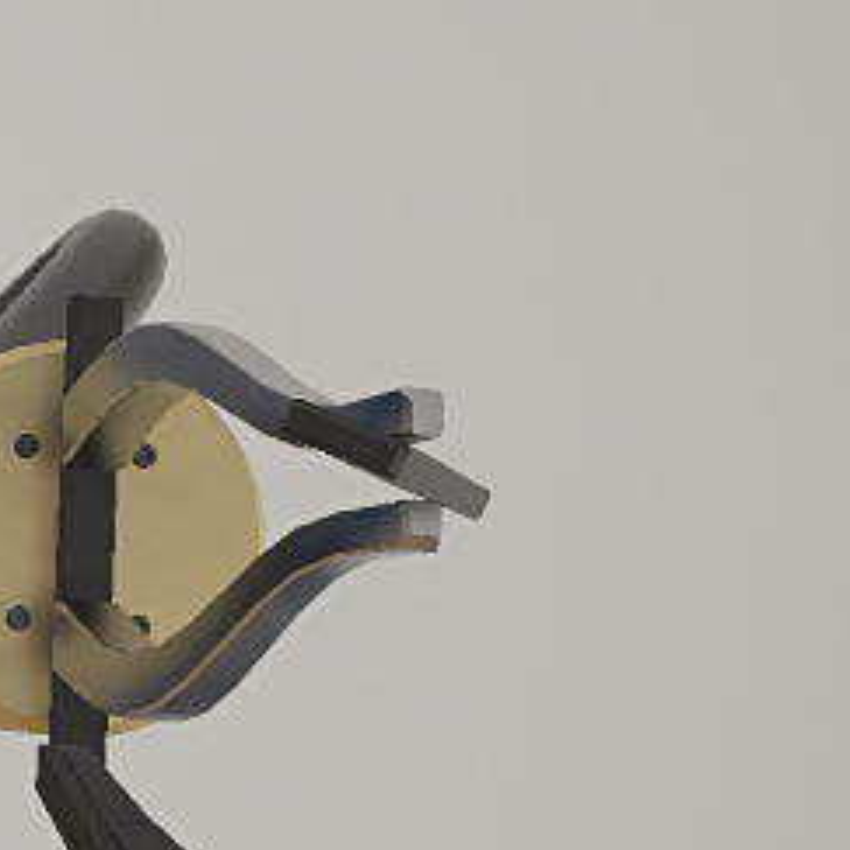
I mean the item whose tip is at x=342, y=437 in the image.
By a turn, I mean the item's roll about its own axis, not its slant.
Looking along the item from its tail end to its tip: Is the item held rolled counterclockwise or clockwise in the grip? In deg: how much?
24° counterclockwise

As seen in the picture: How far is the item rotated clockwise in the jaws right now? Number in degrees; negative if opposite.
24

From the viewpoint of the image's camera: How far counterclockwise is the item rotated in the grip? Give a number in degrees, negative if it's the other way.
-24

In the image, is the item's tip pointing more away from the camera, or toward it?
toward
